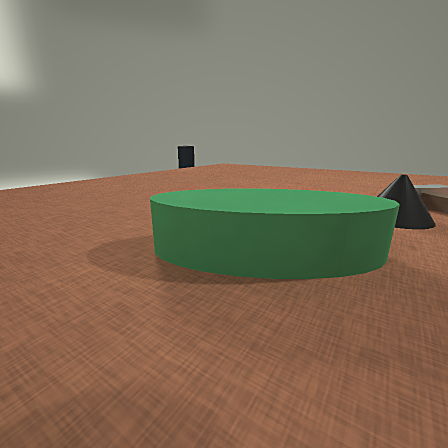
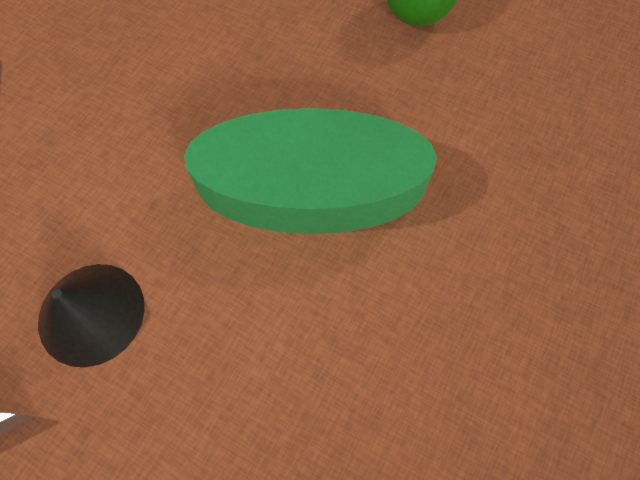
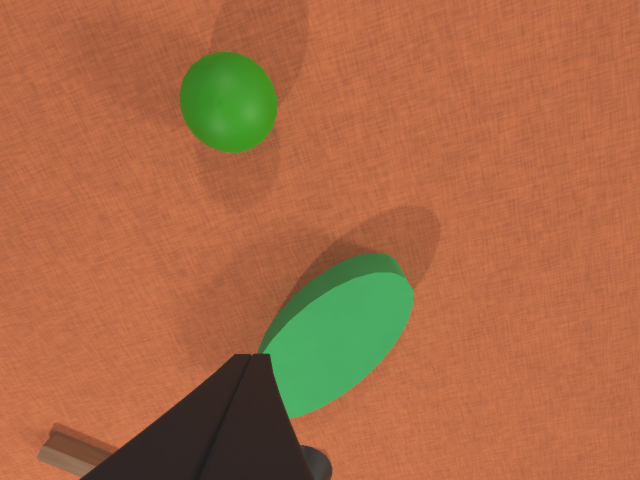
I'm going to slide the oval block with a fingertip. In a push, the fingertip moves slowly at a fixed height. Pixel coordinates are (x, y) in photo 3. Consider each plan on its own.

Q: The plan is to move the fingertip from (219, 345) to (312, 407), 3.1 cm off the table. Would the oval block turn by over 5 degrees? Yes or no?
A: Yes

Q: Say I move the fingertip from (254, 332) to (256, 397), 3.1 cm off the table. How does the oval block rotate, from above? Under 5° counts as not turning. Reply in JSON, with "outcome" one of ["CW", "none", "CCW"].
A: {"outcome": "CCW"}

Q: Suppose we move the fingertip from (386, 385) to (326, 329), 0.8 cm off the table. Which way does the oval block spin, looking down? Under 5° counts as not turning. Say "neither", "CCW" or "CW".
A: neither
